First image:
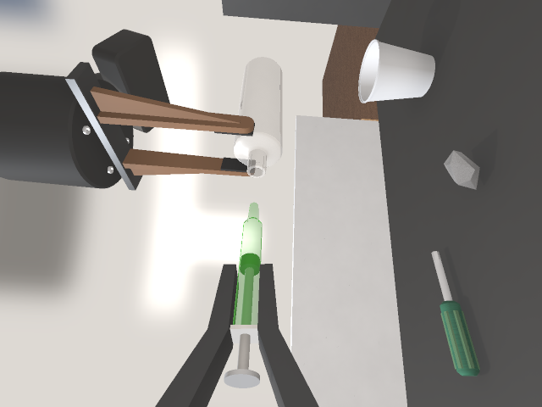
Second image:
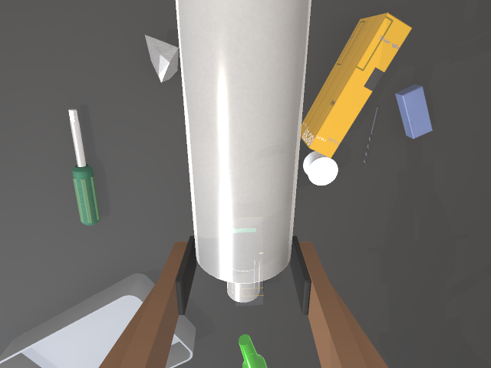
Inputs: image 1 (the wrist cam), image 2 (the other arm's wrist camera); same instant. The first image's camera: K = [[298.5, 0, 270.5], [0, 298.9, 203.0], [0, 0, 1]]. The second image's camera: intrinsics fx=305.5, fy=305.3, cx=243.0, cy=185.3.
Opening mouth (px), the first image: [256, 172]
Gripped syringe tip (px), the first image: [254, 205]
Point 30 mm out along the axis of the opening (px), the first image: [253, 213]
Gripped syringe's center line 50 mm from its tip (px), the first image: [248, 281]
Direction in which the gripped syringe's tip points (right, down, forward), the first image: [0.00, -0.64, 0.77]
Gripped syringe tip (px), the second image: [244, 339]
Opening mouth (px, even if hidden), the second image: [243, 291]
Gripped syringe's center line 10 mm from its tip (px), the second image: [250, 355]
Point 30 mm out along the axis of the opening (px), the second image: [243, 348]
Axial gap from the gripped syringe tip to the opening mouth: 25.1 mm
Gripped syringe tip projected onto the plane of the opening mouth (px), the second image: [244, 291]
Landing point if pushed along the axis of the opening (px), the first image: [256, 171]
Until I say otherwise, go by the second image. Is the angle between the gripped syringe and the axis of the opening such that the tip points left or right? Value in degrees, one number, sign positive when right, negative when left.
-15
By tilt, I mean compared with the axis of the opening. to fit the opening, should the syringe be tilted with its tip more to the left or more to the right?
right
